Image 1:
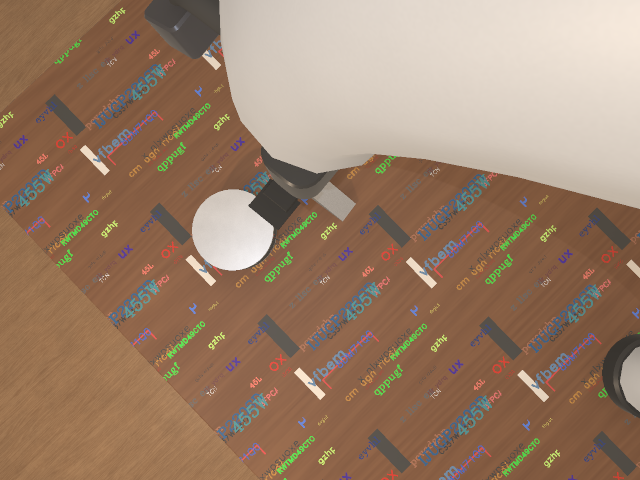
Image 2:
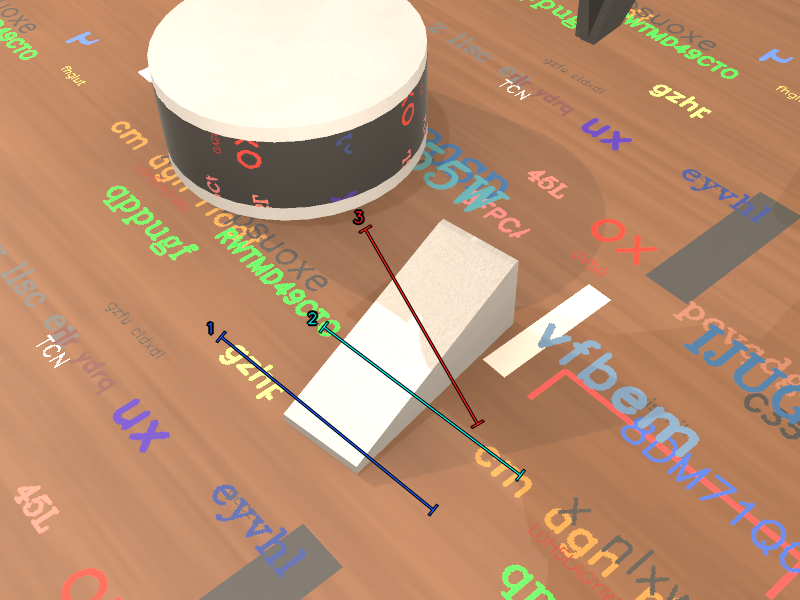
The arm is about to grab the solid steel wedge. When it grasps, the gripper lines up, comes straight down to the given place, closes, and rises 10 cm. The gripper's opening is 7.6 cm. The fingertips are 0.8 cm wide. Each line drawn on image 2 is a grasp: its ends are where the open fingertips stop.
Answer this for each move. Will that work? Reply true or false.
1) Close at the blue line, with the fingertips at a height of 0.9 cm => false
